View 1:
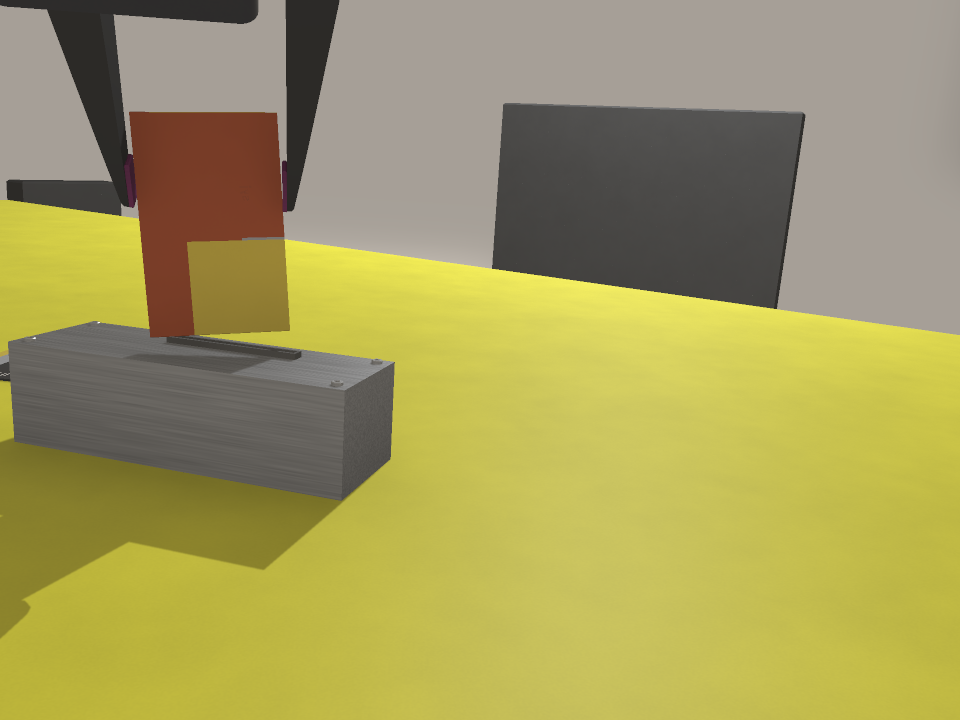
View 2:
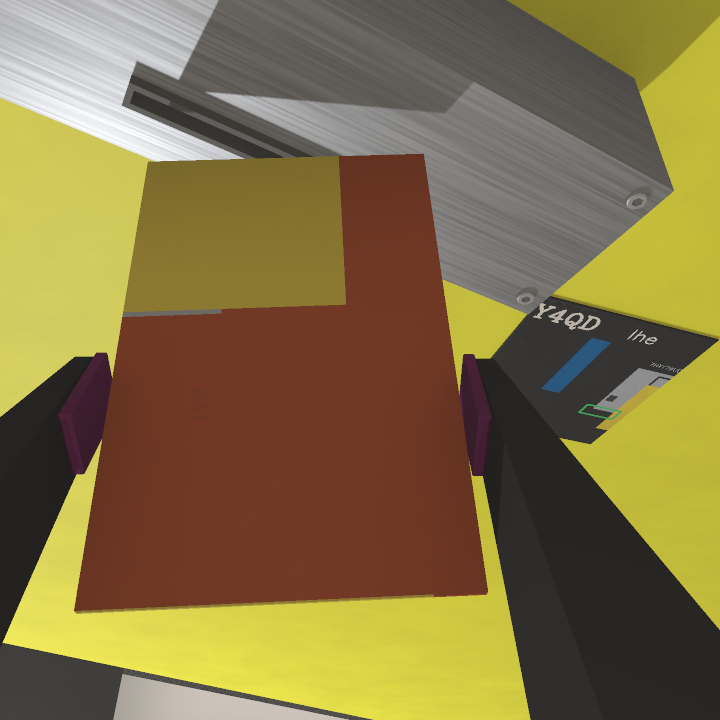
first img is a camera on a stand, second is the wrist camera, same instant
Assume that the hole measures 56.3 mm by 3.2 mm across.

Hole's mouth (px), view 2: [268, 157]
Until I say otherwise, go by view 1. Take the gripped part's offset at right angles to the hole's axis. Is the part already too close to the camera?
Yes
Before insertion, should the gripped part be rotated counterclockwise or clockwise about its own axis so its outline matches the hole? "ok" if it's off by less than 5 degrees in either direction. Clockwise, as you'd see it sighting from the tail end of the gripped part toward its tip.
Clockwise
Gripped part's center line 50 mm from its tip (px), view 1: [211, 207]
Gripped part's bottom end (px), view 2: [286, 158]
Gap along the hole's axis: 4.7 mm
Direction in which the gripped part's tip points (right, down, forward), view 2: [-0.05, -0.83, 0.55]
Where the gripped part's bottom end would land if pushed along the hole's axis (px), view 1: [221, 345]
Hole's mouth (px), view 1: [233, 343]
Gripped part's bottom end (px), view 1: [221, 334]
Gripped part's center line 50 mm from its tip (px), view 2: [284, 372]
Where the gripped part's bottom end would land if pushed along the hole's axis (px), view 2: [288, 143]
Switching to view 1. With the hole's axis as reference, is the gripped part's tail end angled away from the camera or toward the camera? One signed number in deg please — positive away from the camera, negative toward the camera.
3
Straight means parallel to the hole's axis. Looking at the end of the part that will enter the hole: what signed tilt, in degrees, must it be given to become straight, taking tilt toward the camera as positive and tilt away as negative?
-3°
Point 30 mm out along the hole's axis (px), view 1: [232, 270]
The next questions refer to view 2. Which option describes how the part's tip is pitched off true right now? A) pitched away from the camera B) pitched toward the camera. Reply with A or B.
B
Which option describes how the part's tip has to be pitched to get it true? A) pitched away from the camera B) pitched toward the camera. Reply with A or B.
A
